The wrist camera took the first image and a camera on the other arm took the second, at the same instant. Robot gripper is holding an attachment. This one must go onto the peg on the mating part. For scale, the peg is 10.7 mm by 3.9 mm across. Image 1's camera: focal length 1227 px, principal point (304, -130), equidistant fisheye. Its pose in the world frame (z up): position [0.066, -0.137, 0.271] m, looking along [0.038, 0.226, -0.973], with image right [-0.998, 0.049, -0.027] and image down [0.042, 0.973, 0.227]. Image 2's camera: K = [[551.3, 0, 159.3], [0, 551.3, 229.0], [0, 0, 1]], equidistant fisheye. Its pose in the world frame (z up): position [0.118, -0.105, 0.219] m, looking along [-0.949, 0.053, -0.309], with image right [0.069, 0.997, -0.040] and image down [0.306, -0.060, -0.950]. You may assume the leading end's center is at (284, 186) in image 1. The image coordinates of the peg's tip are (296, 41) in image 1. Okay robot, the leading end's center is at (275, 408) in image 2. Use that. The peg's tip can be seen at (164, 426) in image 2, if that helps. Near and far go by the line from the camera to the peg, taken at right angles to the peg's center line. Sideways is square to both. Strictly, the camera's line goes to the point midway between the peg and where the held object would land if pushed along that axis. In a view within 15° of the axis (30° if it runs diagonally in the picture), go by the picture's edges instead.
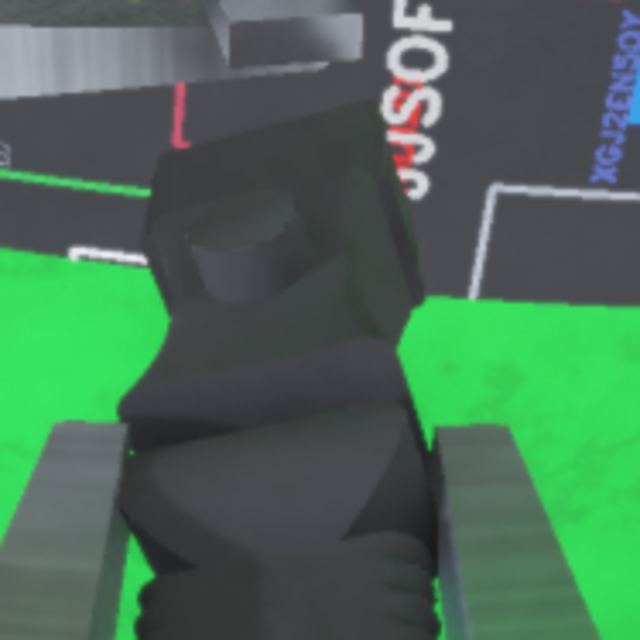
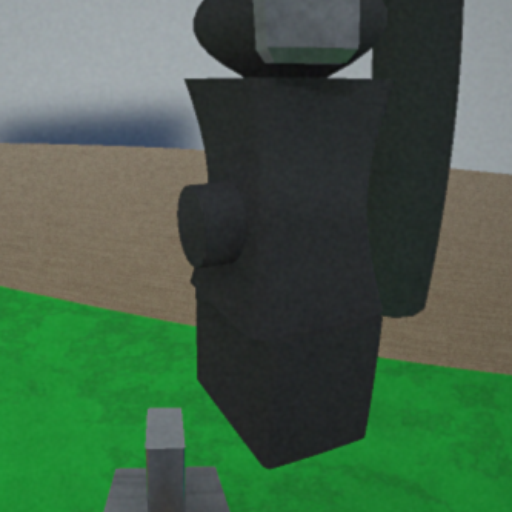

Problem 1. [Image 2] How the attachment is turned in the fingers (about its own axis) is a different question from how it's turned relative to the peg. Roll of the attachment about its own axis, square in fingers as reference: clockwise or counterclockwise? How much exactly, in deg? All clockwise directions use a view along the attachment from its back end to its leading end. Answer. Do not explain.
Counterclockwise, 17.0 degrees

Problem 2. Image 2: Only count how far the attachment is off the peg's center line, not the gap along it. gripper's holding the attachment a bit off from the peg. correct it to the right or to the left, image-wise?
to the left

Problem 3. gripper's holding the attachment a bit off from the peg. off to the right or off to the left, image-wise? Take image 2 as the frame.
to the right

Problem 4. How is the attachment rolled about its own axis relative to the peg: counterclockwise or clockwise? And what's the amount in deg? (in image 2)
Counterclockwise, 16.9 degrees

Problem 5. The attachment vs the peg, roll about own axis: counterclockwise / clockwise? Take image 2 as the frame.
Counterclockwise

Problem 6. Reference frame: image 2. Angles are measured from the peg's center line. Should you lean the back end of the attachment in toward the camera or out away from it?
away

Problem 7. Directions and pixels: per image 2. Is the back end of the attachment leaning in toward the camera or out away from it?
toward
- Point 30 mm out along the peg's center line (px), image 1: (409, 238)
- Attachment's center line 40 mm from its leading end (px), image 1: (283, 539)
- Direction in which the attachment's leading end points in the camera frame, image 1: [-0.01, -0.23, 0.97]
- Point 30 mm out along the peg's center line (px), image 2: (159, 141)
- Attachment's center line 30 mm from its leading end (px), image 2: (284, 115)
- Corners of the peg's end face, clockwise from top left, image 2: (147, 408), (181, 407), (185, 448), (145, 448)
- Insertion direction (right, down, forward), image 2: [0.02, 1.00, 0.07]
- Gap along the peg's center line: 2.2 mm
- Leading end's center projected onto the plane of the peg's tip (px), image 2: (274, 426)
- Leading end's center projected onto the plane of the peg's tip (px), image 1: (279, 174)
